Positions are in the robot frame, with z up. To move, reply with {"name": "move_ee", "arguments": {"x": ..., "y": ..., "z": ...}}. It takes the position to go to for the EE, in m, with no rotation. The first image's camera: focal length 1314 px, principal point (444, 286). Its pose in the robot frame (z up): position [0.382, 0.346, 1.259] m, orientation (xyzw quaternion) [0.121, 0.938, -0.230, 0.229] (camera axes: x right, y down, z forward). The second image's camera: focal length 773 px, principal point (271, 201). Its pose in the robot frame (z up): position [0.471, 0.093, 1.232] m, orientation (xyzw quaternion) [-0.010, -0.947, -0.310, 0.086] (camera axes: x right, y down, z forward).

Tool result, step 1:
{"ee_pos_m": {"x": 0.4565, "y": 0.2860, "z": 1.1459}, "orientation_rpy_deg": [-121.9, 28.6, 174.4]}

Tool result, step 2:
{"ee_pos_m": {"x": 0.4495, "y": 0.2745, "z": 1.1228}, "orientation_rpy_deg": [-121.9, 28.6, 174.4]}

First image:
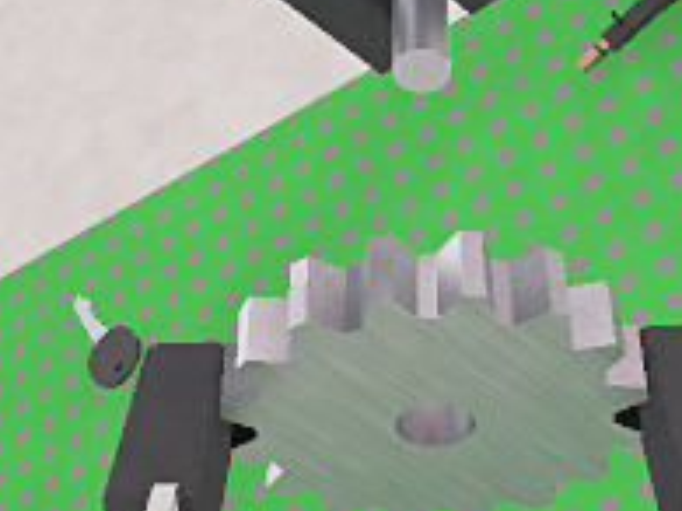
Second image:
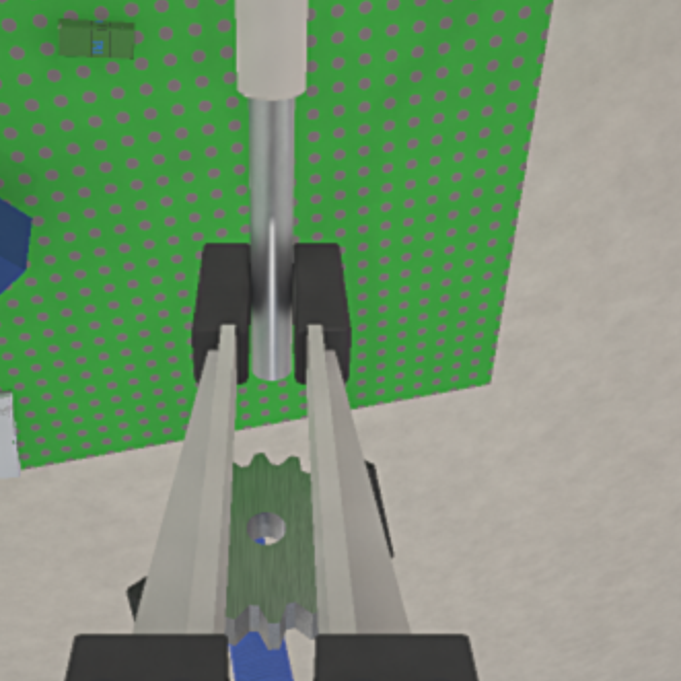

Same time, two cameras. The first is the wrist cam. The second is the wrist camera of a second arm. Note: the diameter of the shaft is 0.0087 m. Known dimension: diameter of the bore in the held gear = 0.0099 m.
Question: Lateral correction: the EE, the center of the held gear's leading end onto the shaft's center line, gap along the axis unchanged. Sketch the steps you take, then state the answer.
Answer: Now at {"x": 0.4495, "y": 0.2745, "z": 1.1228}
Move by {"x": -0.0009, "y": -0.0006, "z": 0.0029}
x: 0.4495 - 0.0009 = 0.4486
y: 0.2745 - 0.0006 = 0.2739
z: 1.1228 + 0.0029 = 1.1257
Final answer: {"name": "move_ee", "arguments": {"x": 0.4486, "y": 0.2739, "z": 1.1257}}

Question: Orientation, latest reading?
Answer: [-121.9, 28.6, 174.4]

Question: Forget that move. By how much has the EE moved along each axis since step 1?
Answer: {"x": -0.0070, "y": -0.0115, "z": -0.0231}

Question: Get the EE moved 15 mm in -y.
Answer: {"name": "move_ee", "arguments": {"x": 0.4495, "y": 0.2595, "z": 1.1228}}
